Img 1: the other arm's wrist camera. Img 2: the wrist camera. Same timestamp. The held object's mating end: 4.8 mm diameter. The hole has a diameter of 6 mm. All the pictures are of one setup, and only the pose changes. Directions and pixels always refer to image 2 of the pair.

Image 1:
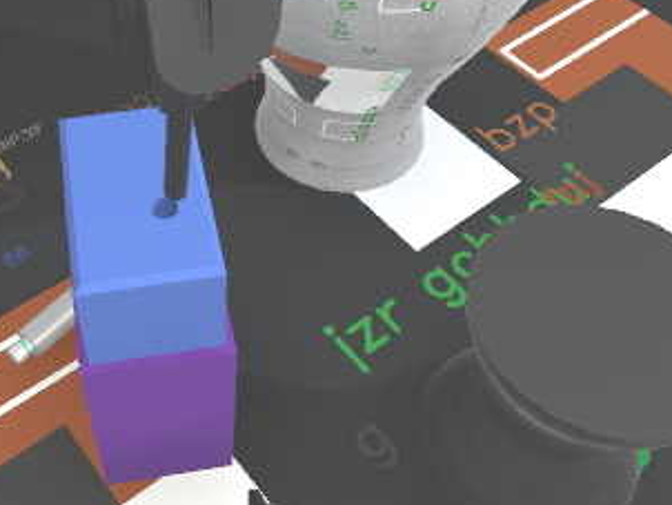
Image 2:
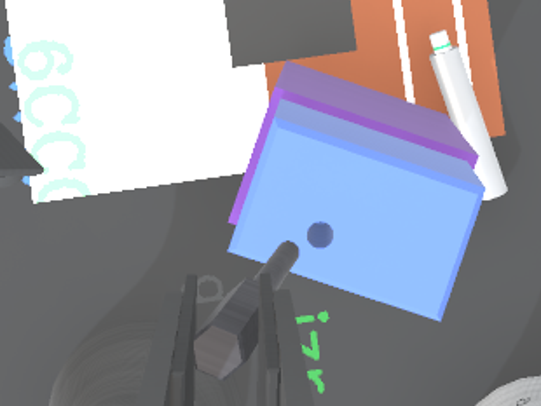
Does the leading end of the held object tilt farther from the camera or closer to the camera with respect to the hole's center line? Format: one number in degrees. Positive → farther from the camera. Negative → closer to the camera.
0

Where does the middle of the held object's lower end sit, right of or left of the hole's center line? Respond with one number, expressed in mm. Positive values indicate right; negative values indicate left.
-6.5

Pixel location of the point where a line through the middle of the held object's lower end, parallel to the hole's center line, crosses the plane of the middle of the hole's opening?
(290, 234)

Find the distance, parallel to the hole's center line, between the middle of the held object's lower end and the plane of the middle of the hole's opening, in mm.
13.1 mm

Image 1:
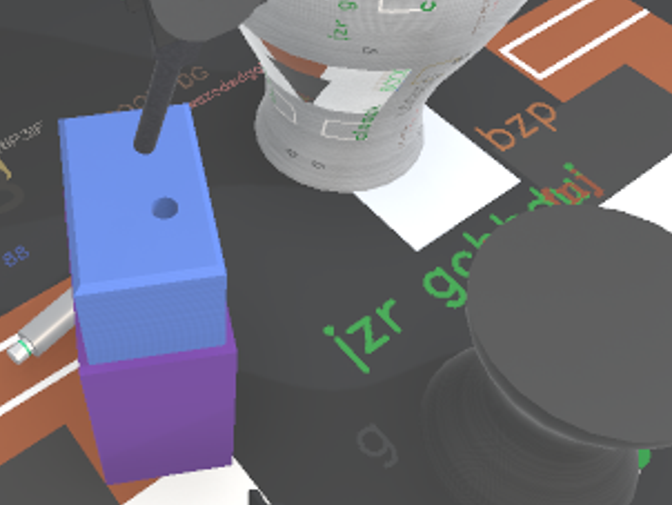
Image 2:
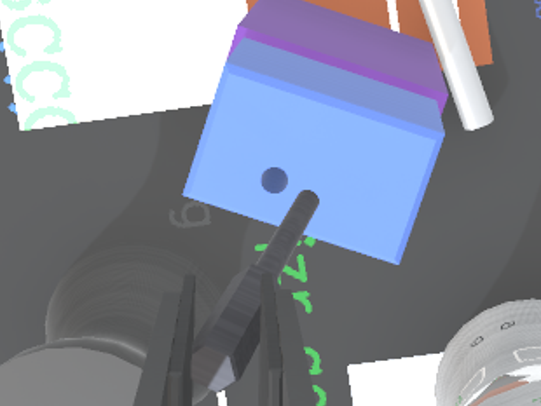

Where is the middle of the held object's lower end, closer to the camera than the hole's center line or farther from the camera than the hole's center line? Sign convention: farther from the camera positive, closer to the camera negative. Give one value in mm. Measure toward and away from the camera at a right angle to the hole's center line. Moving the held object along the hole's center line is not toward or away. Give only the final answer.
-2.2

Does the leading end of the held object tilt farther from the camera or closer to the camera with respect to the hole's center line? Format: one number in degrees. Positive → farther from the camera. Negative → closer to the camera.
-12

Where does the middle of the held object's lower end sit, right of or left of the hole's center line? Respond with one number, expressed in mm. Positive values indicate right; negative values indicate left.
7.9

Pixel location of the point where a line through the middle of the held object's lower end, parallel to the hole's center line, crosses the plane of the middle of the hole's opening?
(312, 179)

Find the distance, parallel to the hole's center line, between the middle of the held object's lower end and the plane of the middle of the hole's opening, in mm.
12.4 mm

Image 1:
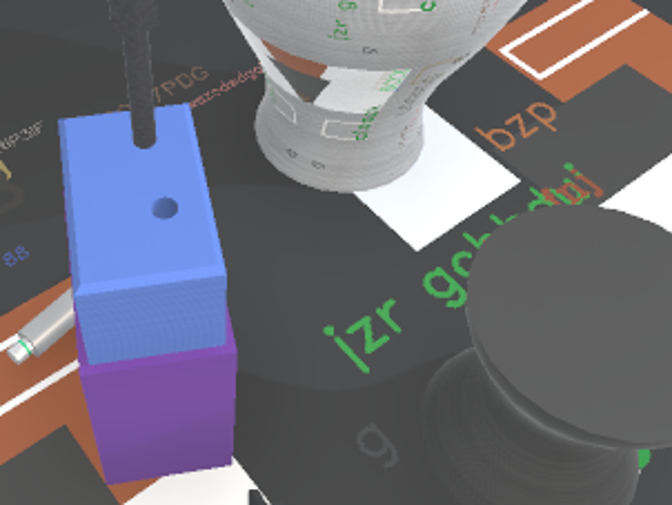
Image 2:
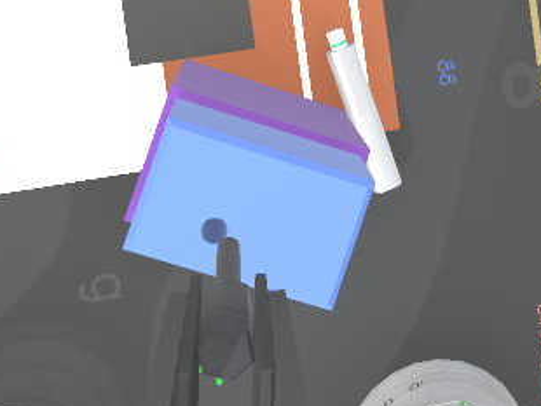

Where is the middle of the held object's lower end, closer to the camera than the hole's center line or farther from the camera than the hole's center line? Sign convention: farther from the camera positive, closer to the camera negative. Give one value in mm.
-2.0

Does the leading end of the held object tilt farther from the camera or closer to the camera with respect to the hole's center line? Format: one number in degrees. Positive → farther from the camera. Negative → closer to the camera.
0

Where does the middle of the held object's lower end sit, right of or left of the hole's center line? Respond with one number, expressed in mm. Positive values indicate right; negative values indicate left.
3.3

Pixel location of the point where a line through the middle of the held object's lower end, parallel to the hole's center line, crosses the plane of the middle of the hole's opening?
(229, 222)

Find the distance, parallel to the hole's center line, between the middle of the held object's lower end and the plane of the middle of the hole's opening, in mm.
19.5 mm

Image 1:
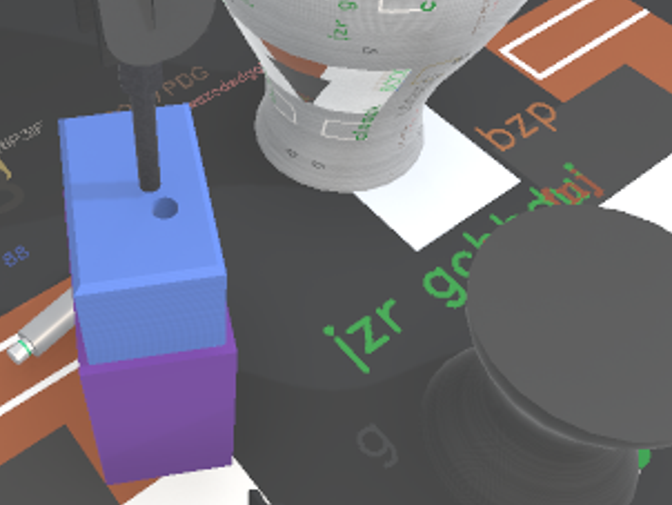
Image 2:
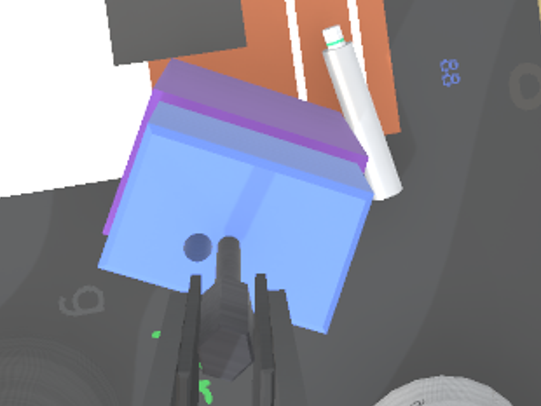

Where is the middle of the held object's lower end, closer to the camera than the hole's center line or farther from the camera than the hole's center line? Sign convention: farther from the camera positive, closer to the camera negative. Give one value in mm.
-0.8

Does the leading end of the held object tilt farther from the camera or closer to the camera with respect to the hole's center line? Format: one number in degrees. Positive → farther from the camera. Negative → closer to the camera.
0

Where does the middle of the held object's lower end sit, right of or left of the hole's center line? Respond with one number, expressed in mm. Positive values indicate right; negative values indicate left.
6.3

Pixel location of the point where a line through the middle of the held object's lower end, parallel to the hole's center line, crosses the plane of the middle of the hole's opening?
(228, 244)

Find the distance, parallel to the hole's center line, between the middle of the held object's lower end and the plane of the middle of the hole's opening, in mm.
1.6 mm
